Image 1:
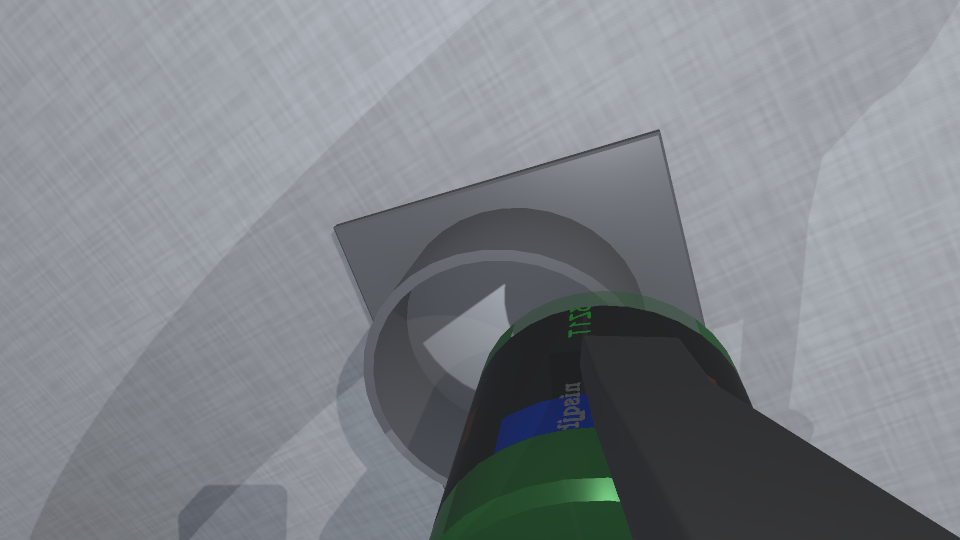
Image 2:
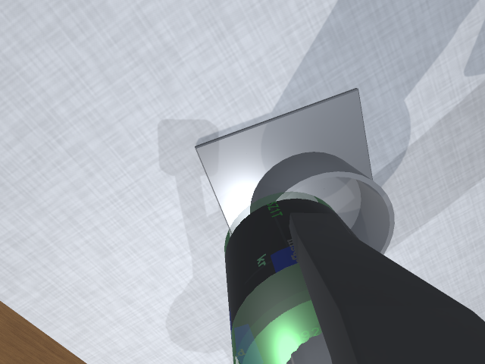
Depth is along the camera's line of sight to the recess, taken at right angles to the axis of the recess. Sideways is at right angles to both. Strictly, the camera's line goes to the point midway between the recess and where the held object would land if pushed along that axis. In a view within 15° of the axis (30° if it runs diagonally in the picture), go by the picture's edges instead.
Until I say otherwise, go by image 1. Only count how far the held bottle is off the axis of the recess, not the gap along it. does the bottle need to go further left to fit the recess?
yes
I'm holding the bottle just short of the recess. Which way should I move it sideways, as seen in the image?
Left.
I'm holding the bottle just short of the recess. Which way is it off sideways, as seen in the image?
Right.
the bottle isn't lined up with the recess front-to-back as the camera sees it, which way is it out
forward, toward the camera
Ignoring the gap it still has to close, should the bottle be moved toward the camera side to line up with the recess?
No
